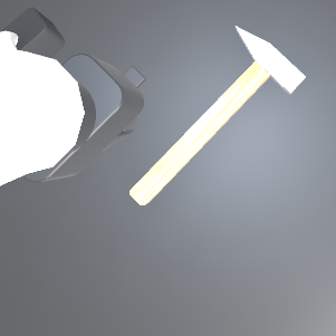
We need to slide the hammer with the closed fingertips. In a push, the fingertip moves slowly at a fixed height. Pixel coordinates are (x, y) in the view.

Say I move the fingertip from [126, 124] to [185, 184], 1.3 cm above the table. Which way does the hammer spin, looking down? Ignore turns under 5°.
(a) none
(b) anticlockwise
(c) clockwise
b
